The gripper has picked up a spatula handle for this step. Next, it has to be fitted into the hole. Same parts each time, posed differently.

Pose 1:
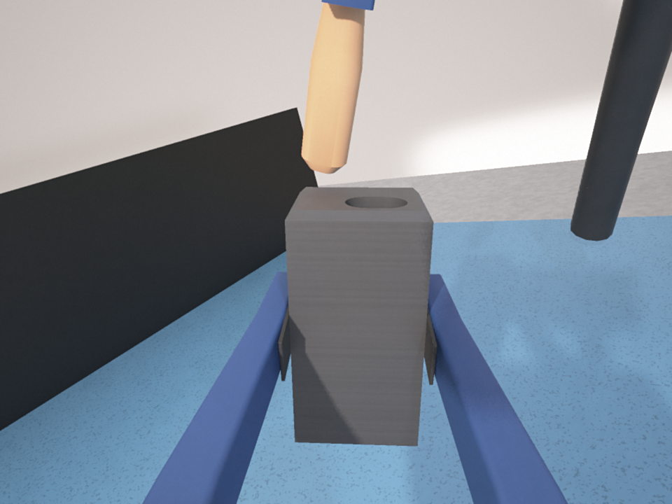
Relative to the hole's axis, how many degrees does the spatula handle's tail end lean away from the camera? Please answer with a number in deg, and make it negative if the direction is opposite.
-17
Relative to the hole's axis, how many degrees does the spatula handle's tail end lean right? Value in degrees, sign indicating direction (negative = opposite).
+8
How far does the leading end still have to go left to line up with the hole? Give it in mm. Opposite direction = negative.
-17.0
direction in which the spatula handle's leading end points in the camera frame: [-0.13, 0.78, 0.61]

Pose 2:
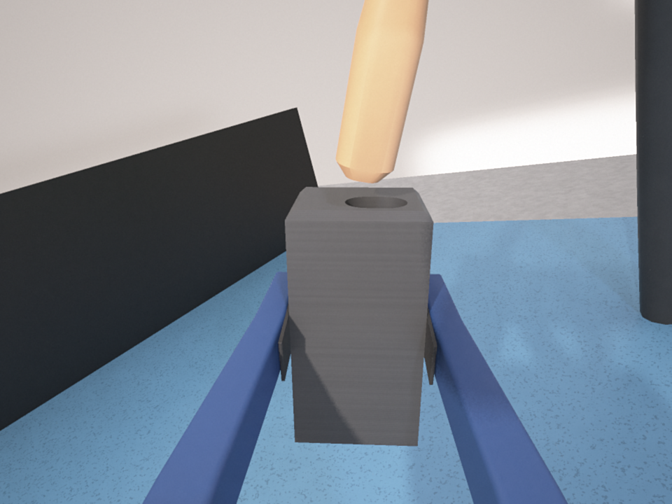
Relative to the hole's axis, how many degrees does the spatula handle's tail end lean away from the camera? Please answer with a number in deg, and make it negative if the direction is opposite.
-10
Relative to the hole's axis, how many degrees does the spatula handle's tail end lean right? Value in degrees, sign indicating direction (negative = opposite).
+10
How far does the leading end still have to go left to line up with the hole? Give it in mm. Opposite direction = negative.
-4.0
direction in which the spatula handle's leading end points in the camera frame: [-0.16, 0.85, 0.51]
